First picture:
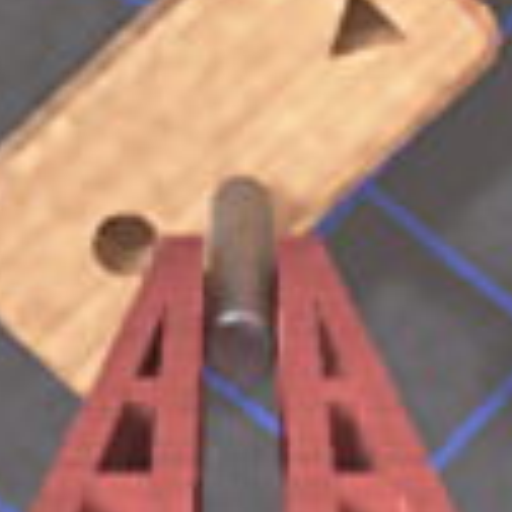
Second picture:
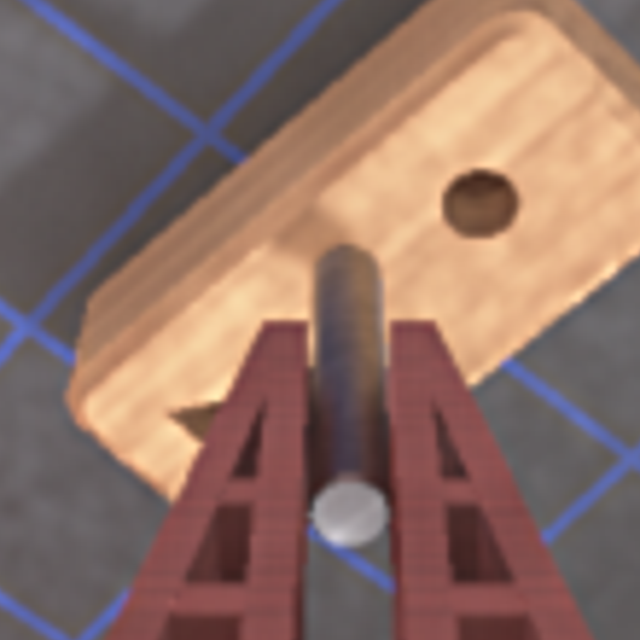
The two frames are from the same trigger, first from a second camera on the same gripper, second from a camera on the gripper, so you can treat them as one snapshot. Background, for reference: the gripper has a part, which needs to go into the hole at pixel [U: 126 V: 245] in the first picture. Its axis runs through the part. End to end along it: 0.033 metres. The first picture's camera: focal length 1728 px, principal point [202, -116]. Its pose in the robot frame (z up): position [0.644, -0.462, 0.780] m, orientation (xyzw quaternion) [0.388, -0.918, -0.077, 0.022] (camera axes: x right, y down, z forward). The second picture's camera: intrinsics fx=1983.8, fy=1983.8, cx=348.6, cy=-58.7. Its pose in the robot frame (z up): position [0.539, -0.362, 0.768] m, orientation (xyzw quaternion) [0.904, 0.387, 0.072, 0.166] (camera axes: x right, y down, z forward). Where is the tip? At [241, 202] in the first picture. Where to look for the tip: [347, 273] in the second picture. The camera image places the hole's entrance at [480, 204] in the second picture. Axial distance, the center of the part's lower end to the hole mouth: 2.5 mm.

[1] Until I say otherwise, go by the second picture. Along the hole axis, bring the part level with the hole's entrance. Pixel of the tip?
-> [347, 258]
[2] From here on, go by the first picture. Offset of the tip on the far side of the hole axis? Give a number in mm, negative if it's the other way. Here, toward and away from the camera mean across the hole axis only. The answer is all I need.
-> -6.4
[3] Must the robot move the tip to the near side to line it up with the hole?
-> no
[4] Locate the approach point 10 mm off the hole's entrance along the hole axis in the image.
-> [119, 283]
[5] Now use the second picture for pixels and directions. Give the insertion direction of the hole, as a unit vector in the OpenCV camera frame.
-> [0.00, -0.36, 0.93]
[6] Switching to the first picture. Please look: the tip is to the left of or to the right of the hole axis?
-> right
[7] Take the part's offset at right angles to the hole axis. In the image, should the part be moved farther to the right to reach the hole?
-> No
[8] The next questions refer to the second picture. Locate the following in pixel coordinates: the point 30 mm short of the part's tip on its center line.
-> [349, 484]
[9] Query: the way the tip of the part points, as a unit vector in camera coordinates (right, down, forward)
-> [-0.01, -0.35, 0.94]
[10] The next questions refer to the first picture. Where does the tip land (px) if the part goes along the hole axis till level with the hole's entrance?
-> [241, 193]
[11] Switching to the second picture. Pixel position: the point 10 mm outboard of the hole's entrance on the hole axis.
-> [488, 263]
